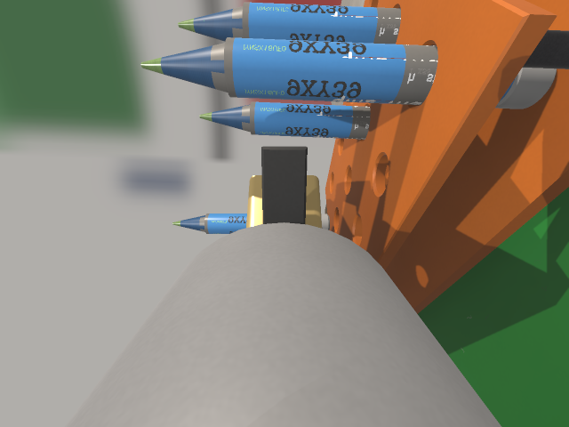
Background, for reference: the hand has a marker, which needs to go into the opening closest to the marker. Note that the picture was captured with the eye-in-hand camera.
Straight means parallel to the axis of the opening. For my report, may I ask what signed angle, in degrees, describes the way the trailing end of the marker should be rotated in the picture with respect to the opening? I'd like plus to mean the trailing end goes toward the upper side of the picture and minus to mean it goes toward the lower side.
+2°
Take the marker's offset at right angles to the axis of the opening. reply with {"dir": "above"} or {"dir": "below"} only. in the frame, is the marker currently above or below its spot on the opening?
{"dir": "below"}
